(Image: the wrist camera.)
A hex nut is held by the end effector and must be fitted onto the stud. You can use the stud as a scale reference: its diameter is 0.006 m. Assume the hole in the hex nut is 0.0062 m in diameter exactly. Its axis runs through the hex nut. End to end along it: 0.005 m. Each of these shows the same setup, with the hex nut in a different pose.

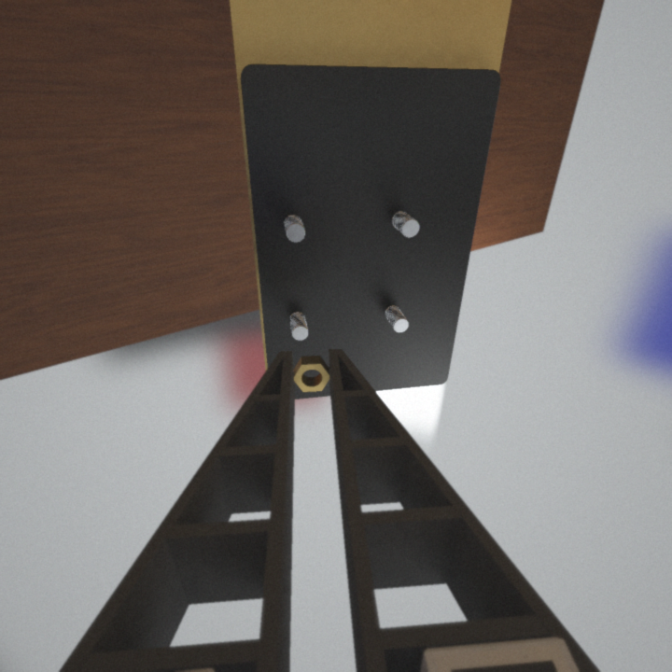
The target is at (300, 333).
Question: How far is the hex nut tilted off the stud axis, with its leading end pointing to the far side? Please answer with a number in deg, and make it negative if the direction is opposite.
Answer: 2
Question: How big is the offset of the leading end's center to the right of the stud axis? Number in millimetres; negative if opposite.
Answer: 1.3
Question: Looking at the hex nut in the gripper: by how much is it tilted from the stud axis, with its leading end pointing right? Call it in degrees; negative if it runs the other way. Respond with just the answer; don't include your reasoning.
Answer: 5
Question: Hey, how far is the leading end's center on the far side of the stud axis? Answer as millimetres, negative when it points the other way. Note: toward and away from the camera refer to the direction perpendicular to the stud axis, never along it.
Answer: 0.2
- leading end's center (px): (311, 368)

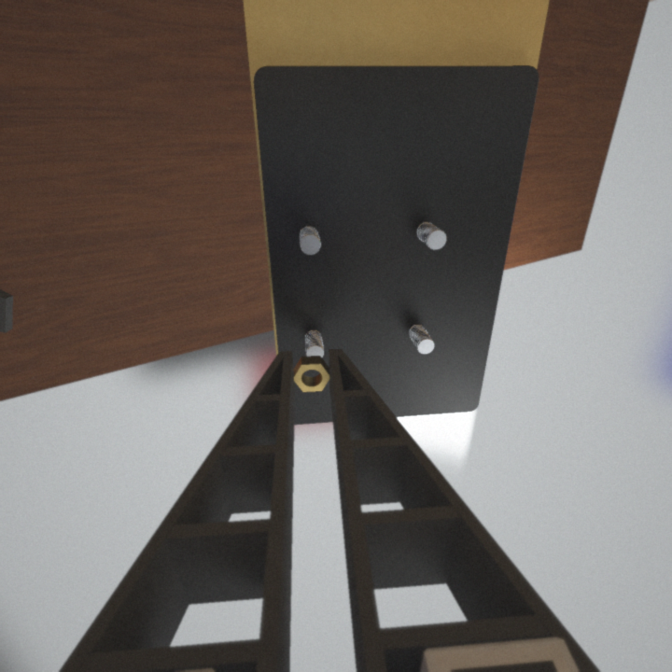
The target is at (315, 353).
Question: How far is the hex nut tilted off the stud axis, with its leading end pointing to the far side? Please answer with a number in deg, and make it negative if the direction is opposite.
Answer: -2
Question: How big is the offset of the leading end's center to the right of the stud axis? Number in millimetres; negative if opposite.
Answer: -1.6
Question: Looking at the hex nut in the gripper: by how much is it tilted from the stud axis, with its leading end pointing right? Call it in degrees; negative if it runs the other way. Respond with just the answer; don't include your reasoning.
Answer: 2
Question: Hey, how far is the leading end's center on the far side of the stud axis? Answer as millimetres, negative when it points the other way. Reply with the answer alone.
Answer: 0.1
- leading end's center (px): (311, 368)

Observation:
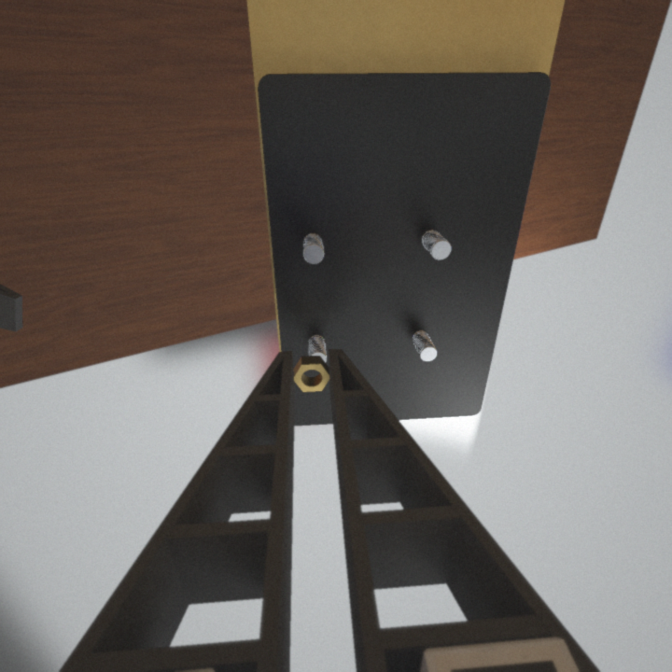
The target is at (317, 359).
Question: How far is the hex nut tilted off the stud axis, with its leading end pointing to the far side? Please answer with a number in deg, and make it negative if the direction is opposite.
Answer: 0
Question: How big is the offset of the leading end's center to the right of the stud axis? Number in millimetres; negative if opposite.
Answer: -2.2
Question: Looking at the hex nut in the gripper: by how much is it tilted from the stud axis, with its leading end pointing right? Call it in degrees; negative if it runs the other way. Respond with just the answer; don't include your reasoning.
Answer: 0
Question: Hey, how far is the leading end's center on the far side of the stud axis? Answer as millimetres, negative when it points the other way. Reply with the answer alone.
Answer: -2.5
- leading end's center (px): (311, 368)

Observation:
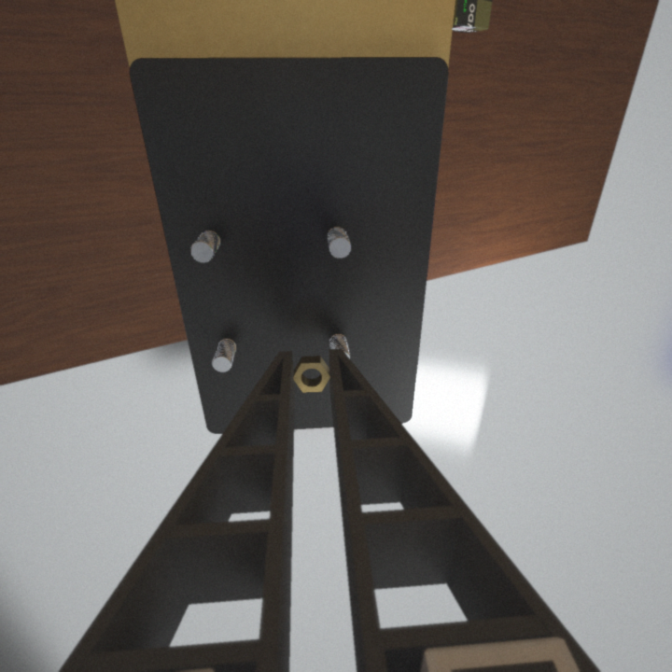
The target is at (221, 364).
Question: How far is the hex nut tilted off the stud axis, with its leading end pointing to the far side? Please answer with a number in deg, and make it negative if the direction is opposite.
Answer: 5
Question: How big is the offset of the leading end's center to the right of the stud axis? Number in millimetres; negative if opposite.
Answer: 27.2
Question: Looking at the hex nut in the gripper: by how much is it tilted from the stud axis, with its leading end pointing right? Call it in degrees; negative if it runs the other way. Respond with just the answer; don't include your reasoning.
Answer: 3
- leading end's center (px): (311, 369)
